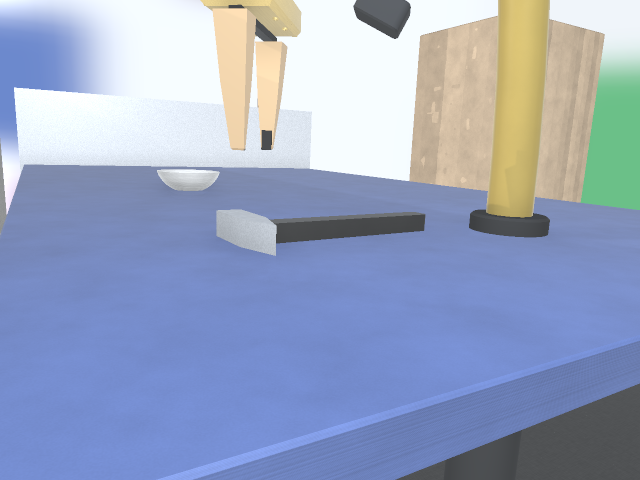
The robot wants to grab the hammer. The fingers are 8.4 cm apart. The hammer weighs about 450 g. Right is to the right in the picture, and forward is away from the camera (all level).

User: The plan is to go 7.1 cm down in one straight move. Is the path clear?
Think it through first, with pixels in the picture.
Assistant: Path of the gripper's tip: (254, 150) to (252, 228)
Height above the table: 8.5 cm to 1.4 cm
Nothing is in the way.
Answer: Yes
